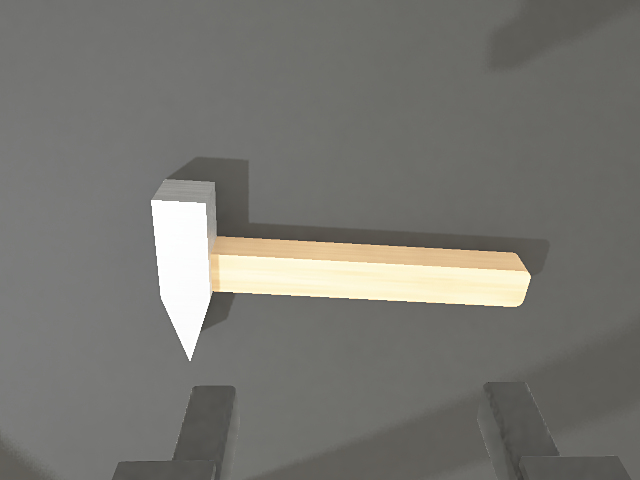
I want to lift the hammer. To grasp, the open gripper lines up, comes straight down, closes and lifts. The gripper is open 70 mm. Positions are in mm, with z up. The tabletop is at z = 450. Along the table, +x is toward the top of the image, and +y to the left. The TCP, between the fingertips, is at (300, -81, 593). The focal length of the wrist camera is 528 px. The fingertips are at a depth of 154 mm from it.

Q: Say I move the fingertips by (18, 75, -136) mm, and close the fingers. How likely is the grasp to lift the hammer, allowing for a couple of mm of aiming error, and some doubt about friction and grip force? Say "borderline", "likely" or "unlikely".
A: unlikely
